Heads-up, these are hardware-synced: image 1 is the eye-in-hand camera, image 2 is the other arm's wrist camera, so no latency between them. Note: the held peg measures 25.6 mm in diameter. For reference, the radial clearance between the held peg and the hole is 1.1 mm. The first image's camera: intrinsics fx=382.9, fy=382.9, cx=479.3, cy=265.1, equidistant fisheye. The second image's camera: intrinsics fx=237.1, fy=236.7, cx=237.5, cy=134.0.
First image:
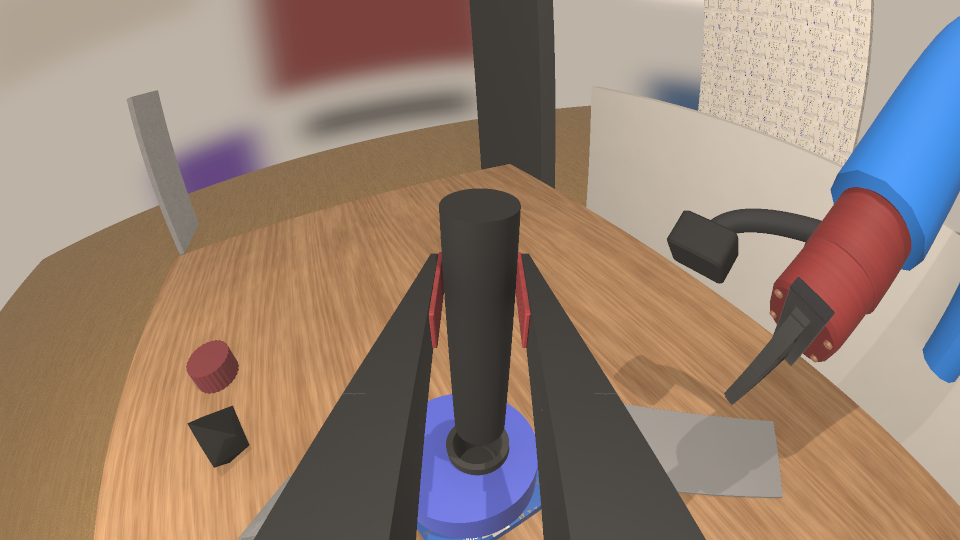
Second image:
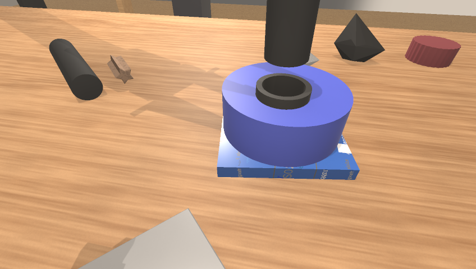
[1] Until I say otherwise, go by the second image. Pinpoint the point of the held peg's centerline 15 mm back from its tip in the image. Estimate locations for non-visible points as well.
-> (289, 30)

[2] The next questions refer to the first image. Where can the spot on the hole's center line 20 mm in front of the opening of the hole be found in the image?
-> (474, 423)

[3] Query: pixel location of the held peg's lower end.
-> (479, 424)

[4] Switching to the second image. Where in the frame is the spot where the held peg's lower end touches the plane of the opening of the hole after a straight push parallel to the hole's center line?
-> (282, 87)

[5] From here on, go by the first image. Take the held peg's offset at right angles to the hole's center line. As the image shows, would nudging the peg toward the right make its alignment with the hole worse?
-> Yes

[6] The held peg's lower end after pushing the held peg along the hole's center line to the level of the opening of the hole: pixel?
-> (482, 442)

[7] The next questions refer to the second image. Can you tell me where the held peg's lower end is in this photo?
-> (286, 56)

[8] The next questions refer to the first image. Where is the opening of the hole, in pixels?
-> (477, 442)

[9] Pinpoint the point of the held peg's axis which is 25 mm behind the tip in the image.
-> (479, 395)

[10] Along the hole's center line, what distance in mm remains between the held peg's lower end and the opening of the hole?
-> 19 mm

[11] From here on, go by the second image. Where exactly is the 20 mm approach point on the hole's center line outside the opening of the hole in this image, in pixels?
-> (288, 54)

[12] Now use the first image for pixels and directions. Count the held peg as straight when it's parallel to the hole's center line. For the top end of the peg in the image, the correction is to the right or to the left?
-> left

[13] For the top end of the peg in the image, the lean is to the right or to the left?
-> right

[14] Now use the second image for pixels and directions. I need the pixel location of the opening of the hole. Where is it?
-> (283, 85)
